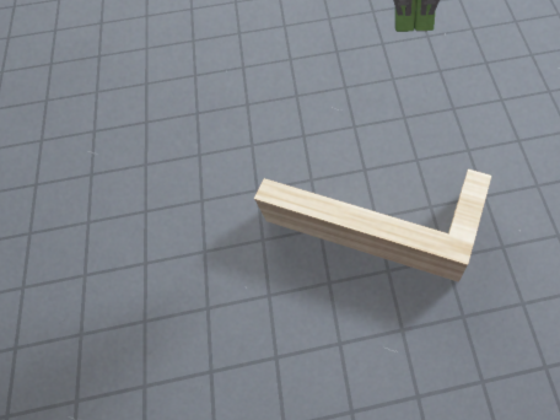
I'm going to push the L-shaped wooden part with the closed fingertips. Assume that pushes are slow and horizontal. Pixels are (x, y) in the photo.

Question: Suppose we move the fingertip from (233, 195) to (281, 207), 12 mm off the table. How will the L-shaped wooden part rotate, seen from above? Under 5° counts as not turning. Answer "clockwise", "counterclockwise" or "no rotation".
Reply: no rotation
